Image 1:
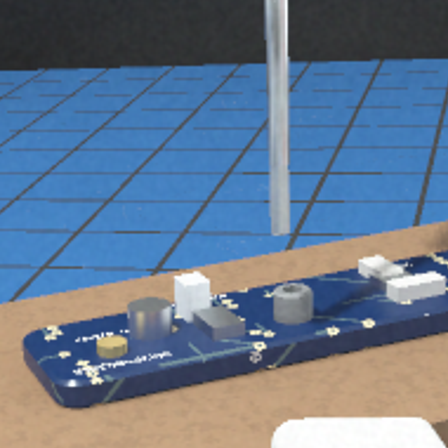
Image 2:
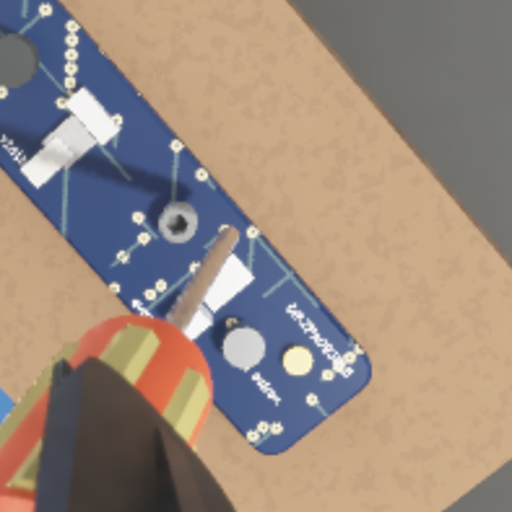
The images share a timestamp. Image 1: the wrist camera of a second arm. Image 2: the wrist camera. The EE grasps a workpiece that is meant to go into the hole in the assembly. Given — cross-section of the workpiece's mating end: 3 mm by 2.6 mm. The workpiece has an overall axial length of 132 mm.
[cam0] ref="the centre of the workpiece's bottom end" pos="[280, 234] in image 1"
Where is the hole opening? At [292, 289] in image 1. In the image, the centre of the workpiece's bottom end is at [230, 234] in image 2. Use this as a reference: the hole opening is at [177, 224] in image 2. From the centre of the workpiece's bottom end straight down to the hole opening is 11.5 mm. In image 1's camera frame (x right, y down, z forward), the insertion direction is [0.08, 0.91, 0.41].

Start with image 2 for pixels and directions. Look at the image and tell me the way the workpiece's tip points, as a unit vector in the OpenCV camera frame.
[0.19, -0.34, 0.92]
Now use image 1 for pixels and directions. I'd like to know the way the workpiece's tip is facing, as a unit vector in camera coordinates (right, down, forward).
[0.07, 0.95, 0.31]
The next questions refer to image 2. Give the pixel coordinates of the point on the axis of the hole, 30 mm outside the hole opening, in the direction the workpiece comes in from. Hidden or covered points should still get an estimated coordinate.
[167, 263]
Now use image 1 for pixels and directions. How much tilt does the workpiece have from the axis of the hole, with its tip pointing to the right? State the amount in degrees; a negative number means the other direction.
0
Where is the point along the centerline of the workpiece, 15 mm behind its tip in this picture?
[278, 128]
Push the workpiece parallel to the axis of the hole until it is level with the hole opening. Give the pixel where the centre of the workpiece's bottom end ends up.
[281, 308]
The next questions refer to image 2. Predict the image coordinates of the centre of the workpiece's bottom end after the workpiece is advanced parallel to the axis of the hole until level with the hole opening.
[231, 221]
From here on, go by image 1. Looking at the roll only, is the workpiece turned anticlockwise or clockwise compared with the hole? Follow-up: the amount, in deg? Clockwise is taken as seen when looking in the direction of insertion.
Hard to tell from this view: somewhere between 19° clockwise and 13° anticlockwise. A closer look or another angle would help.
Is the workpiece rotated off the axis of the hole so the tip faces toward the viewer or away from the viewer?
Toward
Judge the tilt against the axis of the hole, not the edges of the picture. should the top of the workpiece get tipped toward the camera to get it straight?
yes
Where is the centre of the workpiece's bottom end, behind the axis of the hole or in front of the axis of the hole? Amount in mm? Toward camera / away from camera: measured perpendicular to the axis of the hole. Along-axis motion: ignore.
In front, 8.2 mm
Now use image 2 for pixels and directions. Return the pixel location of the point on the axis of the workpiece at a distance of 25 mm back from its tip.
[205, 275]
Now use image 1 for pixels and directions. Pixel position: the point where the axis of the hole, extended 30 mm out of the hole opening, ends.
[289, 92]
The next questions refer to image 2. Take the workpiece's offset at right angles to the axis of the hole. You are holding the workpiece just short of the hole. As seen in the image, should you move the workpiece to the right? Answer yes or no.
No
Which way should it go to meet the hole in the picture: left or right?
Left
